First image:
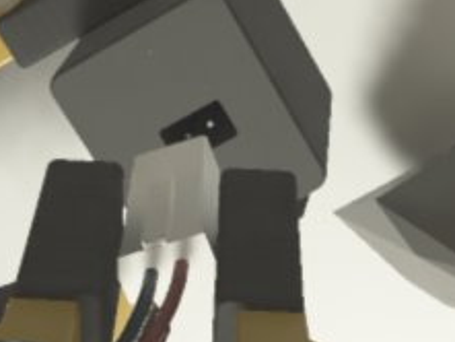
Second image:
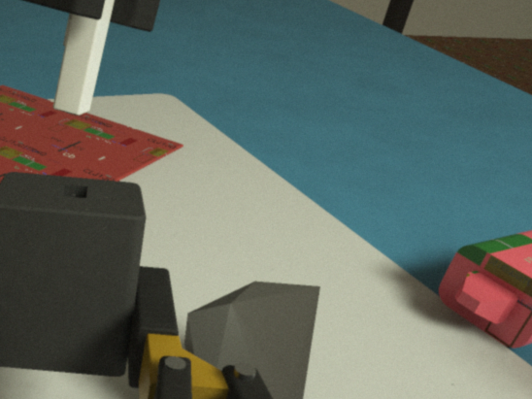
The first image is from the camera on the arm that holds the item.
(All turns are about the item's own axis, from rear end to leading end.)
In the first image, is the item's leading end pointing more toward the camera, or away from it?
Away

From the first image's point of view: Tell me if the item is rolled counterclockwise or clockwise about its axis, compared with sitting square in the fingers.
Counterclockwise

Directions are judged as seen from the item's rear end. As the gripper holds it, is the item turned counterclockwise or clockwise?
Counterclockwise

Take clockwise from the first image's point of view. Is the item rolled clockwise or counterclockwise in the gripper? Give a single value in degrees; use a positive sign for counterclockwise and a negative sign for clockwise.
+22

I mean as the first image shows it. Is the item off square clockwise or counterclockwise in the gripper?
Counterclockwise
